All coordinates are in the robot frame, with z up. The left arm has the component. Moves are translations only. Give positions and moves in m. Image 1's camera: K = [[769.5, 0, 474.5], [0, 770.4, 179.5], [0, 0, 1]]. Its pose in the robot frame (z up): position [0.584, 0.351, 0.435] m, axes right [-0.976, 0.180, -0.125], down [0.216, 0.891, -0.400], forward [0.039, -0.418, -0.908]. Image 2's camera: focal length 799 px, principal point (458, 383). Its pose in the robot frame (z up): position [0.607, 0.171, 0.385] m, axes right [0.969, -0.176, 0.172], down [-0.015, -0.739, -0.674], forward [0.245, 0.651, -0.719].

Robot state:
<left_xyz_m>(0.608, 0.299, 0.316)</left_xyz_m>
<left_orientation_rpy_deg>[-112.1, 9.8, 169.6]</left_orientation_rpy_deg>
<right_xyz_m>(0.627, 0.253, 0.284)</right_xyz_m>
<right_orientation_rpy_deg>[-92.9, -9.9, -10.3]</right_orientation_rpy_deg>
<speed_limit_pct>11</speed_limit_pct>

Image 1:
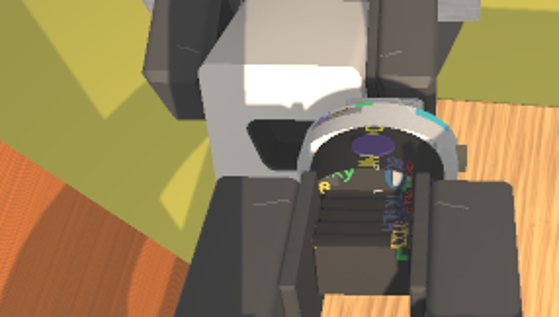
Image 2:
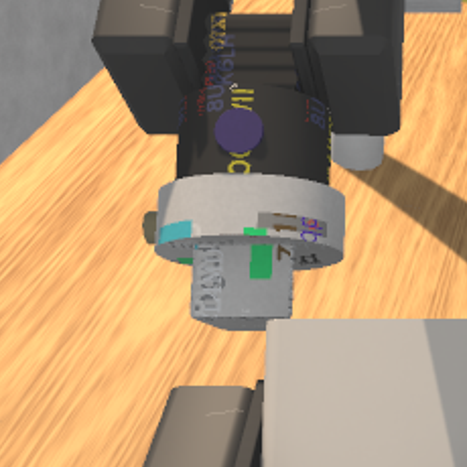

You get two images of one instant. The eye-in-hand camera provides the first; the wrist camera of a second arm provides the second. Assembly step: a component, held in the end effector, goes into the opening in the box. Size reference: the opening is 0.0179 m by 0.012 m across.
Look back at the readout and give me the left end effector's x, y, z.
(0.608, 0.299, 0.316)
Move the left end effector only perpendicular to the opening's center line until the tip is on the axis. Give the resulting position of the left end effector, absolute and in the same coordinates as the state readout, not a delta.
(0.630, 0.300, 0.313)
